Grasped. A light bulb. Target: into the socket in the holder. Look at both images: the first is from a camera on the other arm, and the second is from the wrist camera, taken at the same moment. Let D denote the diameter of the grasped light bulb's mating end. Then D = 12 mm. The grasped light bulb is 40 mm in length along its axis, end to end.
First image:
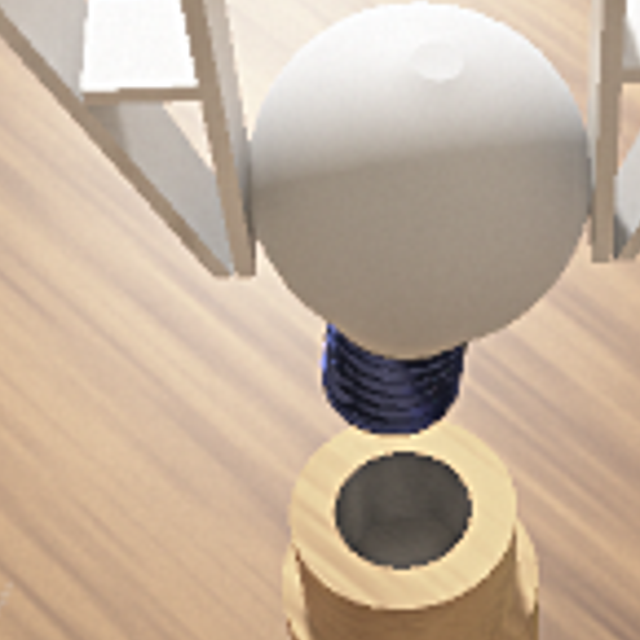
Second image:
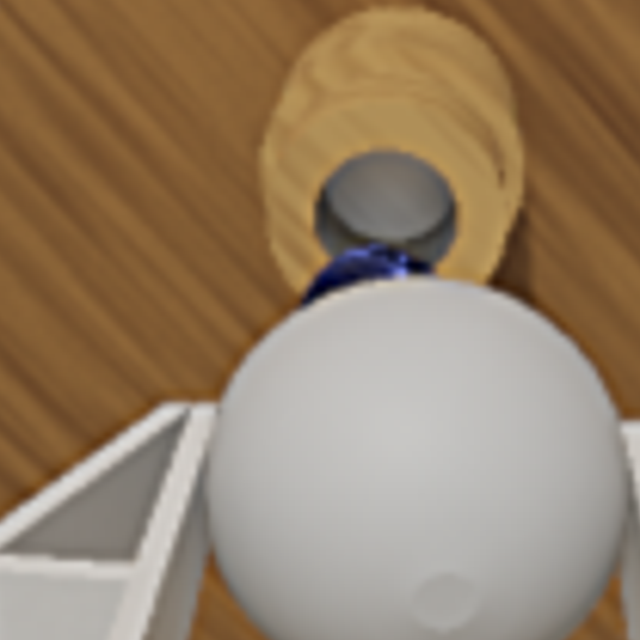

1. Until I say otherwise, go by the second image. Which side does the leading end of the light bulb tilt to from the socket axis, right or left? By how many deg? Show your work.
Leading end at (374, 315)
30 mm back along its center line: (422, 512)
If it were straight, that would be at (351, 511)
The difference has a component of 70.9 px right
At about 17.15 px/mm, that's 70.9 / 17.15 = 4.1 mm
Its tail end leans asin(4.1 / 30) = 8° that way, so its leading end points left
=> left, 8°
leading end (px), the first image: (389, 382)
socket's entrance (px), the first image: (402, 509)
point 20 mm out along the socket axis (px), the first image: (390, 389)
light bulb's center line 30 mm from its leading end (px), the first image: (423, 152)
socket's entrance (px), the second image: (386, 218)
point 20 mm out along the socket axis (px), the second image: (375, 304)
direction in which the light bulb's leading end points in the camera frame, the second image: [-0.16, -0.31, 0.94]
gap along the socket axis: 21.6 mm
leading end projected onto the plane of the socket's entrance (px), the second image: (385, 221)
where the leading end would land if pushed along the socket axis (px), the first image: (402, 512)
